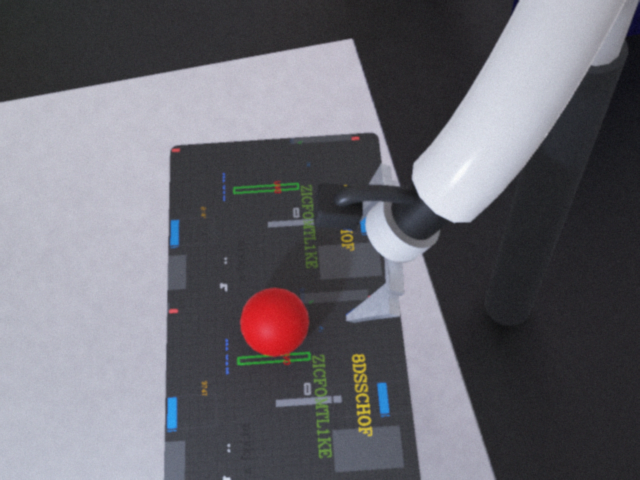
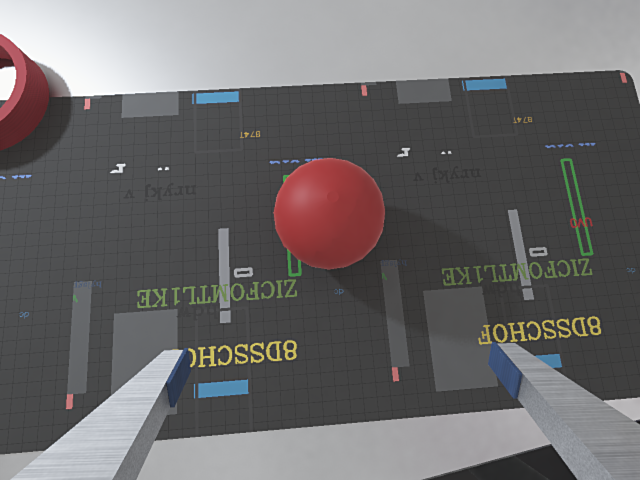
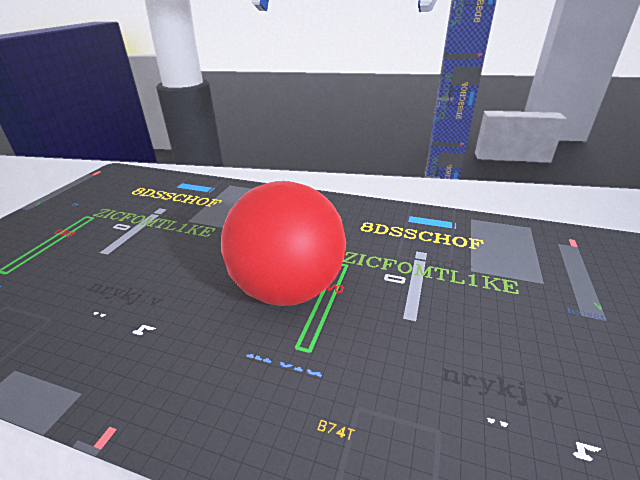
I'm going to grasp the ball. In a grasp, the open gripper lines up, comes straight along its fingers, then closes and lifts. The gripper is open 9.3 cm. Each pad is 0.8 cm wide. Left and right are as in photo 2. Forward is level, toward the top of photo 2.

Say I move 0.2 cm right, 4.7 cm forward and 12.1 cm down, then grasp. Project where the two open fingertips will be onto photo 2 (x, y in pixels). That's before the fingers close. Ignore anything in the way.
(257, 262) and (397, 261)

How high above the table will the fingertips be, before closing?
3.0 cm

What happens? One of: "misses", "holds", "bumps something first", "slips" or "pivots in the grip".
slips

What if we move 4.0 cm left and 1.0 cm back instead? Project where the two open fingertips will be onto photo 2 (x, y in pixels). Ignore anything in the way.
(52, 396) and (363, 388)

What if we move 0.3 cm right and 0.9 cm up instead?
(189, 362) and (512, 355)

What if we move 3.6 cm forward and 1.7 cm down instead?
(211, 251) and (459, 248)
